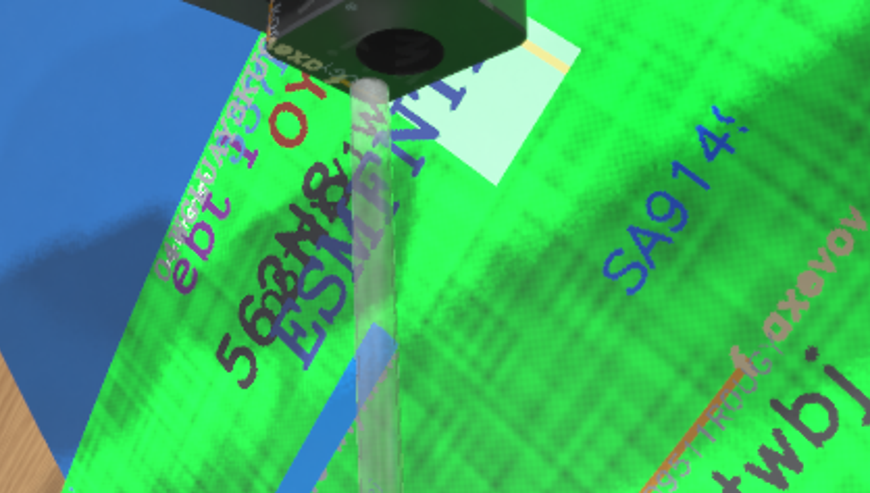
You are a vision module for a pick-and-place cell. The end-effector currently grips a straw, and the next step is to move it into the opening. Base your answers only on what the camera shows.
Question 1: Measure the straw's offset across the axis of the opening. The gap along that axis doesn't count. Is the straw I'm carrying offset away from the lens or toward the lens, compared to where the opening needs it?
It's offset away from the lens.
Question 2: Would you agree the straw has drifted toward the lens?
No
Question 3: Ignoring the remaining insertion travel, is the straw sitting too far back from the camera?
Yes.
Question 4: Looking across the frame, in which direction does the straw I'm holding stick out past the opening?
To the left.
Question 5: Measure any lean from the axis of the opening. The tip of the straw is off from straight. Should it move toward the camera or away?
toward
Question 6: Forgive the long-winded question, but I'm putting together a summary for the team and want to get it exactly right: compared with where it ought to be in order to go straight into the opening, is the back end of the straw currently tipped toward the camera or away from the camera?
Toward
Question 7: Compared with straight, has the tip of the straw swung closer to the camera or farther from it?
farther
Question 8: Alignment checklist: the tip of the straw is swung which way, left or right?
left
